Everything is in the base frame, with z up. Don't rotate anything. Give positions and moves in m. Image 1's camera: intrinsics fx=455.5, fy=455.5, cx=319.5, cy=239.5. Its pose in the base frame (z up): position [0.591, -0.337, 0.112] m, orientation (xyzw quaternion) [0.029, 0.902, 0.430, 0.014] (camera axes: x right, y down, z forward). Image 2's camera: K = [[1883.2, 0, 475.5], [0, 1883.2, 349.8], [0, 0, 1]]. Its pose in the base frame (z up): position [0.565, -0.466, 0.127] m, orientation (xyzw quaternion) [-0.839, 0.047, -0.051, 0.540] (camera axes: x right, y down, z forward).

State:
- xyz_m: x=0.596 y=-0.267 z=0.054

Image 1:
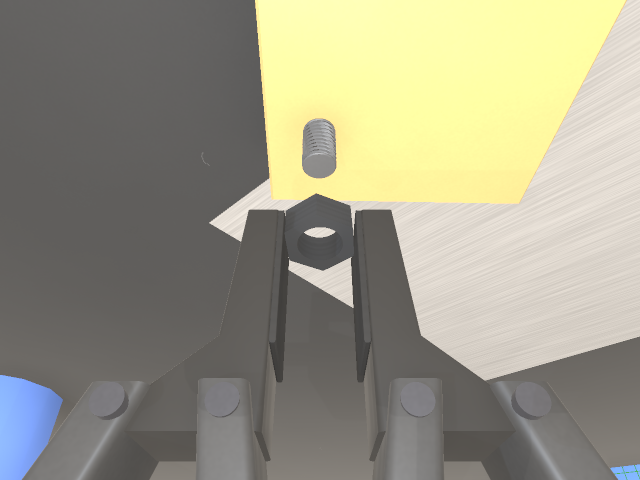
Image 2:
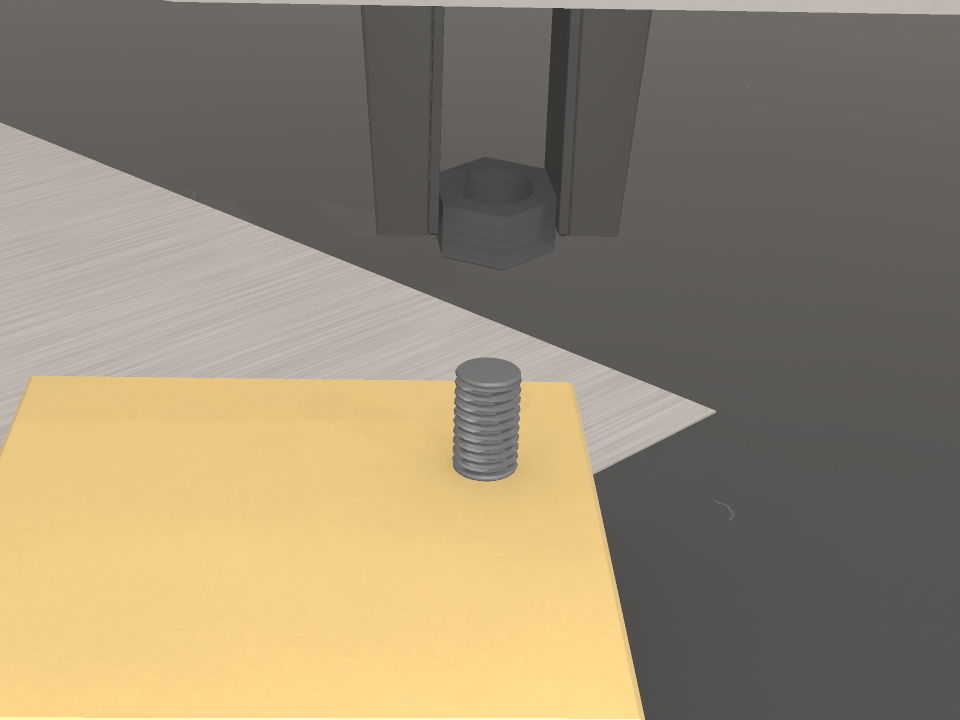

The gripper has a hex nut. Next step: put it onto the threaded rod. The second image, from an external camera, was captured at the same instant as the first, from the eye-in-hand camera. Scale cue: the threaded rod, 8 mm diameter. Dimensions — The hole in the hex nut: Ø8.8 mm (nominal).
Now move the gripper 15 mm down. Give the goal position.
x=0.596 y=-0.267 z=0.039
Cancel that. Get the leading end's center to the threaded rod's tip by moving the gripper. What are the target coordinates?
x=0.596 y=-0.267 z=0.038
